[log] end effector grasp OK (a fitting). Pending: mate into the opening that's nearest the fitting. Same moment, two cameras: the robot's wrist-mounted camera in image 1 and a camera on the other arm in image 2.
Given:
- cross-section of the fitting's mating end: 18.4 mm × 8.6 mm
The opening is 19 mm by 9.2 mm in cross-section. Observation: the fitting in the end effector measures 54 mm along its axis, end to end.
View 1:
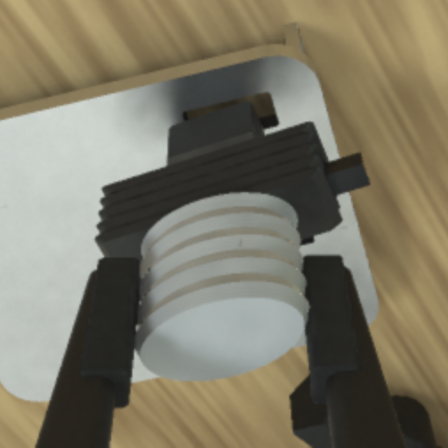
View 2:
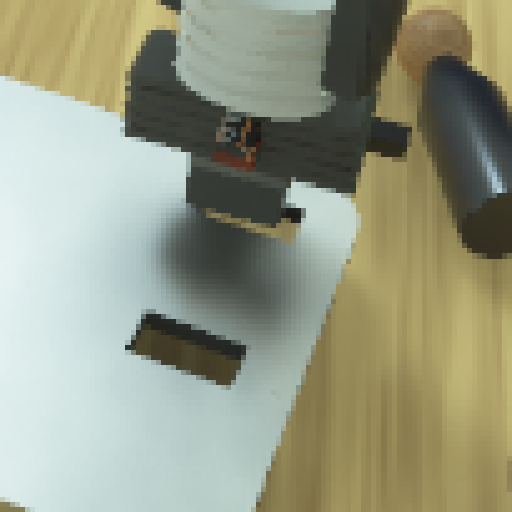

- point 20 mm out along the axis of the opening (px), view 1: [233, 182]
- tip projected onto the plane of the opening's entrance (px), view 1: [216, 123]

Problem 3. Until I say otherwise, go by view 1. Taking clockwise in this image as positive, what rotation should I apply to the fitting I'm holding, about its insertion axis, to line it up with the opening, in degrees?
+5°
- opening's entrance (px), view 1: [230, 119]
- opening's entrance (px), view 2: [252, 210]
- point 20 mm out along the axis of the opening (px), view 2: [264, 133]
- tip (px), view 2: [236, 200]
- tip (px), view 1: [216, 128]
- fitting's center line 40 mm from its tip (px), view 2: [261, 38]

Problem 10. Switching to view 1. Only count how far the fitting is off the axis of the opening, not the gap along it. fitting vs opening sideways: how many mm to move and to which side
3.1 mm, right

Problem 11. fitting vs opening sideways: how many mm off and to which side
3.1 mm, left

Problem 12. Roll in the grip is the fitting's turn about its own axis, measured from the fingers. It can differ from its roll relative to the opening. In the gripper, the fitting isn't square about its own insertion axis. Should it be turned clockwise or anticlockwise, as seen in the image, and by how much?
clockwise, 20°

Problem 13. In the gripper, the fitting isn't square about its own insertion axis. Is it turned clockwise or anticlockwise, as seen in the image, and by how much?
anticlockwise, 20°
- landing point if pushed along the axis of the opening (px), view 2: [235, 206]
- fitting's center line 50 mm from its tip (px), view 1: [221, 322]
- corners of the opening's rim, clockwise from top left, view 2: [213, 178], [306, 209], [292, 244], [196, 211]

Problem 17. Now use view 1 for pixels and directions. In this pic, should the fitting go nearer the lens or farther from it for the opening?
Nearer

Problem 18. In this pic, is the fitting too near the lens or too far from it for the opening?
Too far
